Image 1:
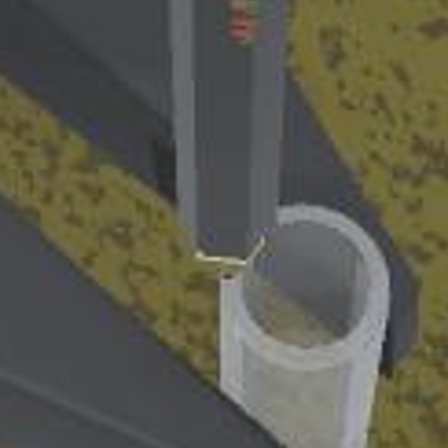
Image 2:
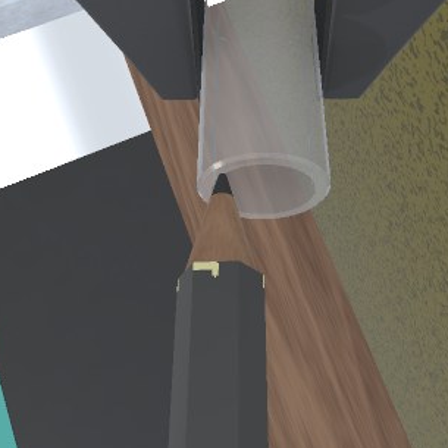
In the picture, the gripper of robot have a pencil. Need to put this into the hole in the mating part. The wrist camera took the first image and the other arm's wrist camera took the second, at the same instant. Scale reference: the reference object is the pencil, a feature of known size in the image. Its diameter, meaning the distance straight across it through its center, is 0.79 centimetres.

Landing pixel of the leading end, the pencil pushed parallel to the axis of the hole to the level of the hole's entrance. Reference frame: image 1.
[227, 279]
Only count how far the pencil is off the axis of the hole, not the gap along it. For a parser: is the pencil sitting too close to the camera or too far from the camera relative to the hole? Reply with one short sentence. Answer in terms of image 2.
It is too close to the camera.
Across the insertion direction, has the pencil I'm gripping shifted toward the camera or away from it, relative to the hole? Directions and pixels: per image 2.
It has shifted toward the camera.
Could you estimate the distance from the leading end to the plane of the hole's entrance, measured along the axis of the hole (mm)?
1 mm
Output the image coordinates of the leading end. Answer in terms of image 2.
[222, 175]
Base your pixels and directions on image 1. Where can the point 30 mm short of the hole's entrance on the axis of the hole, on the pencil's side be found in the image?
[320, 107]
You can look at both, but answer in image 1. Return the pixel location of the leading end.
[227, 275]
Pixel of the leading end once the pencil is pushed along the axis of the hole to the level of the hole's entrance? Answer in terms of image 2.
[222, 166]
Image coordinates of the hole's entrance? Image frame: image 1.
[305, 282]
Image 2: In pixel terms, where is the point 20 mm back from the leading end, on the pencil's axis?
[218, 392]
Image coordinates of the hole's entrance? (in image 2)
[263, 190]
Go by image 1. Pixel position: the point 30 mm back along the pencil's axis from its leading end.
[228, 98]
